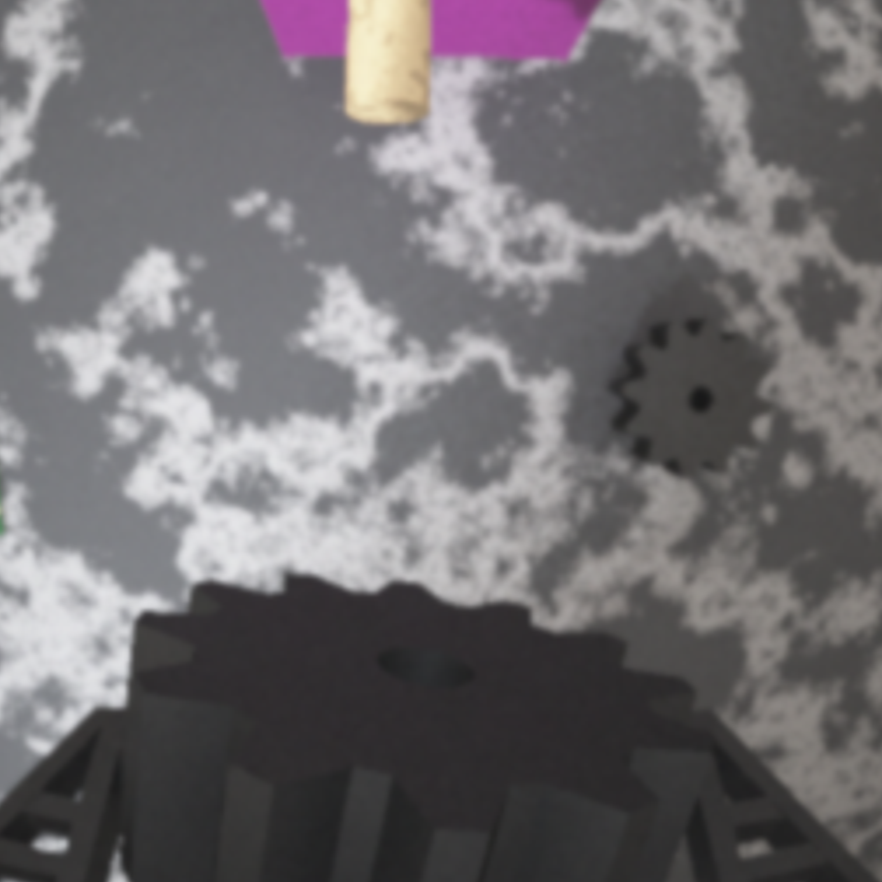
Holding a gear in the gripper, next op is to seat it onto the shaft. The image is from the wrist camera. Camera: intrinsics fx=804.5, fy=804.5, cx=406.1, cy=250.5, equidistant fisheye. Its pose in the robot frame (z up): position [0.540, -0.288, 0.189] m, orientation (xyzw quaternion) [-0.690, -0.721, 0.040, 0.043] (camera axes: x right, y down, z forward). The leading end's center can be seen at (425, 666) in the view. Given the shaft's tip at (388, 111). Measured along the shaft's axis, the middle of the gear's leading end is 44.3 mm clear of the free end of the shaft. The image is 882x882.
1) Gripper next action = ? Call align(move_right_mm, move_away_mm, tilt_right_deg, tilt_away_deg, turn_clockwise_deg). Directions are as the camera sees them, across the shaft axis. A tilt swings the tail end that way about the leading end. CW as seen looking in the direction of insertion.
align(-3.3, 5.6, 10, -1, 0)
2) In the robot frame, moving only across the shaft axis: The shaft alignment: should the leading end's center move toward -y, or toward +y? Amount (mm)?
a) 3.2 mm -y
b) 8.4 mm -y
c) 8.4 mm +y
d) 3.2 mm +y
a
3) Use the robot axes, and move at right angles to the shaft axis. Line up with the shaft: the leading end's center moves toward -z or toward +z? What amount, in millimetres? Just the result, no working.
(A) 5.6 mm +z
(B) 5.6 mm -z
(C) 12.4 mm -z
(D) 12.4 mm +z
B
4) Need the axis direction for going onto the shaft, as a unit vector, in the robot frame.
[-1.00, -0.04, 0.00]
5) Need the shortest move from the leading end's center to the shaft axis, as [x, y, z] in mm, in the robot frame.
[0.1, -3.2, -5.6]
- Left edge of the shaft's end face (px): (346, 111)
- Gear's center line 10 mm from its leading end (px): (403, 772)
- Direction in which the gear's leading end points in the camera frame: [0.17, -0.98, 0.10]
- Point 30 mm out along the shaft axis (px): (385, 476)
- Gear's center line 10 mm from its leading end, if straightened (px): (424, 775)
